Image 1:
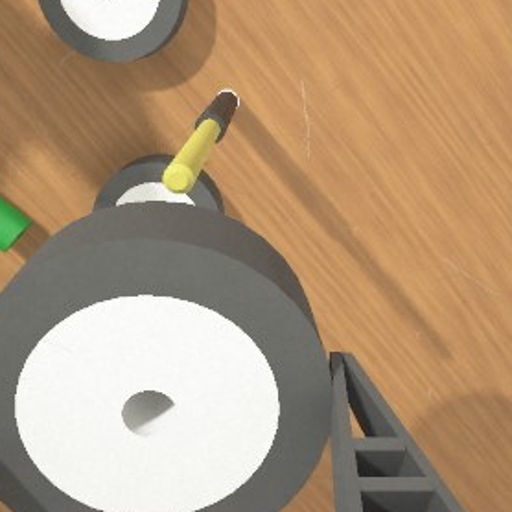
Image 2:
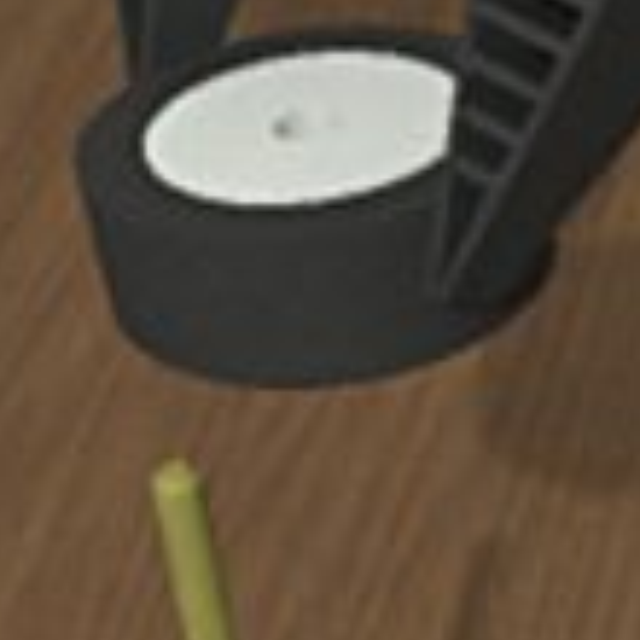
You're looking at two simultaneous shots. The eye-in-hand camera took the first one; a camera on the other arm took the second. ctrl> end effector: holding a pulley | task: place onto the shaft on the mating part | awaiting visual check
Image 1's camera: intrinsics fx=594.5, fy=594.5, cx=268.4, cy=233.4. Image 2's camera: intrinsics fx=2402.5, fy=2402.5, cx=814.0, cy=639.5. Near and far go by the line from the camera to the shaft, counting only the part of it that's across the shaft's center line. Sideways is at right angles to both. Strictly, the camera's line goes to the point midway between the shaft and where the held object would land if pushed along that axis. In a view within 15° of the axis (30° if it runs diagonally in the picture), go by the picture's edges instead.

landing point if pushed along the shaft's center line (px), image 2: (353, 386)
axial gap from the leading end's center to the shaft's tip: 17 mm
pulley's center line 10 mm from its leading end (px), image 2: (322, 197)

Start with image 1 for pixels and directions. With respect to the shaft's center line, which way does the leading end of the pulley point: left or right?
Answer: left

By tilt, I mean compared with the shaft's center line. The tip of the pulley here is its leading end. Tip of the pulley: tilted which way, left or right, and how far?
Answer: 4° to the left
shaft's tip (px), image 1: (177, 180)
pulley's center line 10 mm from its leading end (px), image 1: (156, 378)

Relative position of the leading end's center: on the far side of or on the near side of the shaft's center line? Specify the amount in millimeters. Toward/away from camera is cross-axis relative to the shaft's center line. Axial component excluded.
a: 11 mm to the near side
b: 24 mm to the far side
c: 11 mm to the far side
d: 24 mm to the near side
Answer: b

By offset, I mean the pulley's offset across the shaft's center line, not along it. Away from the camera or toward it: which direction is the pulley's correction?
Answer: Toward the camera.
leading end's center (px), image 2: (336, 271)
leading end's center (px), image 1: (162, 347)
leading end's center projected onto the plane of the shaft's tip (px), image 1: (176, 304)
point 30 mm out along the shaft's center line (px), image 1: (146, 230)
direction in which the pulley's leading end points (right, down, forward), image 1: [-0.08, -0.32, 0.94]
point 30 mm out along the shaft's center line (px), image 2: (130, 259)
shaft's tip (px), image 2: (175, 471)

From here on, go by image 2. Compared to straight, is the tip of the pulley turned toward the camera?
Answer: Yes

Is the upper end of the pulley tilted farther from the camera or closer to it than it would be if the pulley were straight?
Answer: farther
